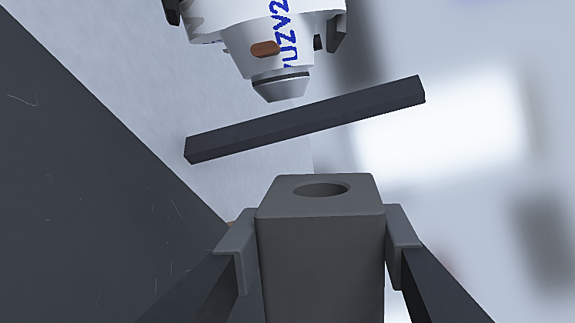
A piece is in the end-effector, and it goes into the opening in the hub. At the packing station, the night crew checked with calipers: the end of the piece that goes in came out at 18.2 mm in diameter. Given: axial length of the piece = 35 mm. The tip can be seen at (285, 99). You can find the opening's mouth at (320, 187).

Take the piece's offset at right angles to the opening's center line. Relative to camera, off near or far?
Far

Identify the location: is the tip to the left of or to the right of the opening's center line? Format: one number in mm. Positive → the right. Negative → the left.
-9.4

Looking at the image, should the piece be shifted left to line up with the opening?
No

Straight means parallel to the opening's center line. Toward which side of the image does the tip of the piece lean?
Right

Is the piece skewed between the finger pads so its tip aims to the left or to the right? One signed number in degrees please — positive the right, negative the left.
18

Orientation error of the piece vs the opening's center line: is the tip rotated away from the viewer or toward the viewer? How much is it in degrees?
toward, 4°

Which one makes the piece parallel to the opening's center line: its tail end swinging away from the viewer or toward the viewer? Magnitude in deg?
toward, 4°

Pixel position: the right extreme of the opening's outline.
(347, 186)

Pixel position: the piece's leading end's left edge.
(268, 103)

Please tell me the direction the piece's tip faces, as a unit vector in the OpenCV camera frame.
[0.19, 0.94, 0.29]

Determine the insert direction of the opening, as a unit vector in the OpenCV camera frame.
[0.01, 0.94, 0.34]

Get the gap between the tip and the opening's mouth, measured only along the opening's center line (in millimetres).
28.4 mm

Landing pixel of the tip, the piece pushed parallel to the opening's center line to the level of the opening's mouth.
(292, 184)

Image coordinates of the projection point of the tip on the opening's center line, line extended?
(316, 100)
